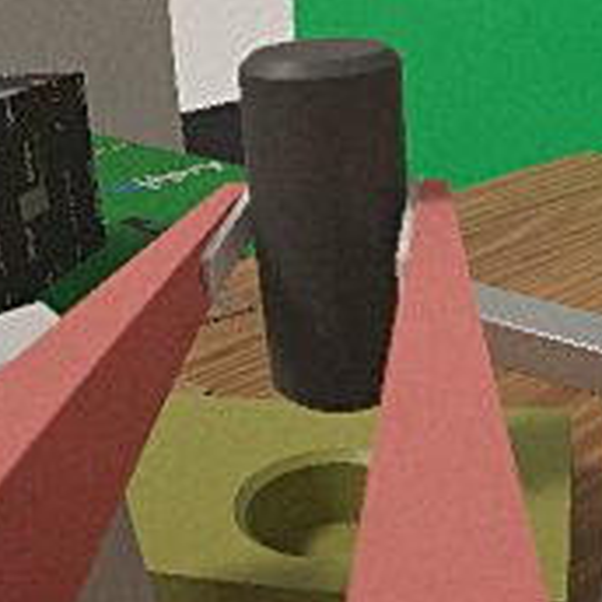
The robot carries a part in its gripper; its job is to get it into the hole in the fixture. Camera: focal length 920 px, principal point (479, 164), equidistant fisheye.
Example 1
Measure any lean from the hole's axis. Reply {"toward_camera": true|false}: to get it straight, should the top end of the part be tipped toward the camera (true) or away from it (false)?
{"toward_camera": false}

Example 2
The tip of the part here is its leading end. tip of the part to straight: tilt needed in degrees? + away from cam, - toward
-3°

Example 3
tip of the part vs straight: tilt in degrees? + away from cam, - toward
+3°

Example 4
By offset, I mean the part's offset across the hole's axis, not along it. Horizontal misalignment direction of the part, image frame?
right

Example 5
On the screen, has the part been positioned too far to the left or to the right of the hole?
It has been positioned too far to the right.

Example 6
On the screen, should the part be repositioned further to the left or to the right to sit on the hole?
It should be repositioned further to the left.
